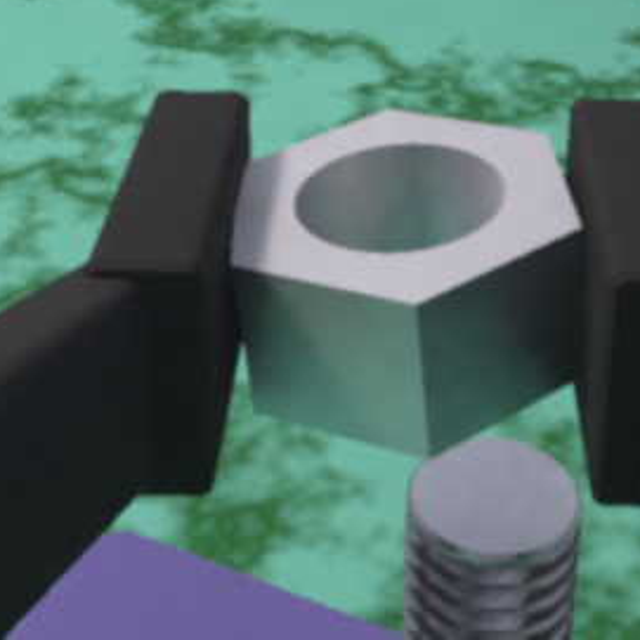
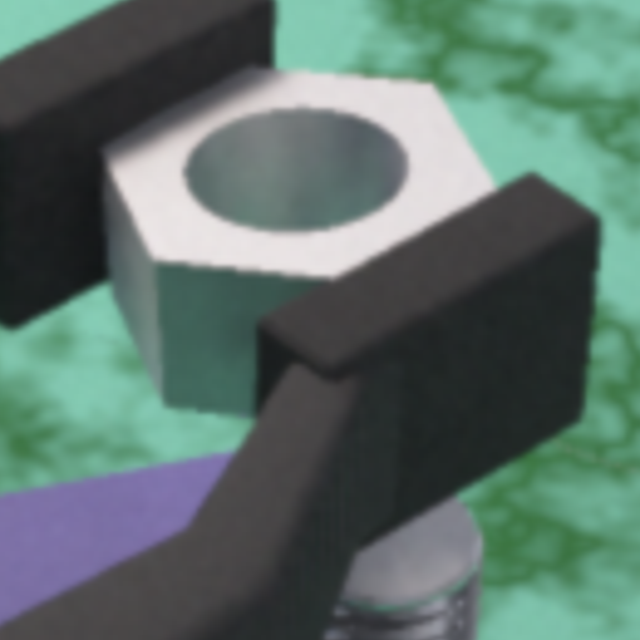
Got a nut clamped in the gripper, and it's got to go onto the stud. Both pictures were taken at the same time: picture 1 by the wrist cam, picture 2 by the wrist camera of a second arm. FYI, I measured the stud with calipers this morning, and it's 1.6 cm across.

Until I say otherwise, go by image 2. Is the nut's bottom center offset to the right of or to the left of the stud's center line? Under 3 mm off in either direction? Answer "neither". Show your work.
Bottom at (302, 320), stud at (382, 533)
Gap along the axis ≈ 17.8 mm
Pushed straight on, it lands at (294, 496)
Its miss has a component of 90.1 px to the left
Scale that way ≈ 12.92 px/mm
Offset = 90.1 / 12.92 = 7.0 mm
Answer: left
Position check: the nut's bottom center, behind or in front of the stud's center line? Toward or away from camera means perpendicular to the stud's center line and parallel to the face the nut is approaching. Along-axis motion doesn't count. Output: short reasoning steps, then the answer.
Image 2: bottom at (302, 320), stud at (382, 533)
Image 1: bottom at (412, 339), stud at (494, 492)
Let g be the gap along the axis, d the offset away from image 2's camera, and s the offset to the right in image 2
s ≈ -7.0 mm
In image 2 it looks 15.5 mm out along the axis: 0.74 g + 0.68 d + 0.01 s = 15.5
In image 1 it looks -7.2 mm across the axis (right is positive): -0.77 d + 0.64 s = -7.2
Solving: g = 17.8 mm, d = 3.5 mm
Answer: behind
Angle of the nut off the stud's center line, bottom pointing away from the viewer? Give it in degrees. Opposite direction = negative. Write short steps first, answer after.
Bottom at (302, 320)
10 mm back along its center line: (298, 209)
If it were straight, that would be at (307, 215)
The difference has a component of 5.4 px away from the viewer
At about 8.45 px/mm, that's 5.4 / 8.45 = 0.6 mm
Its tail end leans asin(0.6 / 10) = 3° that way, so its bottom points toward the viewer
Answer: -3
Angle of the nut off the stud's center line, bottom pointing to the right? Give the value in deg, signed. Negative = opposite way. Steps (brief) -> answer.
Bottom at (302, 320)
10 mm back along its center line: (298, 209)
If it were straight, that would be at (307, 215)
The difference has a component of 9.5 px to the left
At about 13.64 px/mm, that's 9.5 / 13.64 = 0.7 mm
Its tail end leans asin(0.7 / 10) = 4° that way, so its bottom points to the right
Answer: 4
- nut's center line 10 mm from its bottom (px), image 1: (403, 234)
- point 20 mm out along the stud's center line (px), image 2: (395, 333)
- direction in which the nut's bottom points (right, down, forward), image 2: [0.06, 0.77, 0.63]
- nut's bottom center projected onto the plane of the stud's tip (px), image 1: (409, 510)
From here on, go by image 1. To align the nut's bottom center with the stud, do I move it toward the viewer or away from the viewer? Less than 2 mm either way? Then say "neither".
away
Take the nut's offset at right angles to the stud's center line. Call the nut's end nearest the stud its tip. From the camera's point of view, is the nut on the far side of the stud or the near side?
The near side
